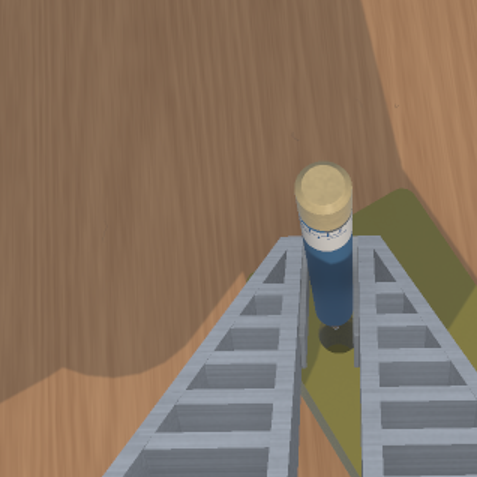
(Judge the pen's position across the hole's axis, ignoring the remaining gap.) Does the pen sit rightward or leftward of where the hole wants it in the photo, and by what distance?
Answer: Leftward, 0.7 mm
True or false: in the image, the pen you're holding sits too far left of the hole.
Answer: True
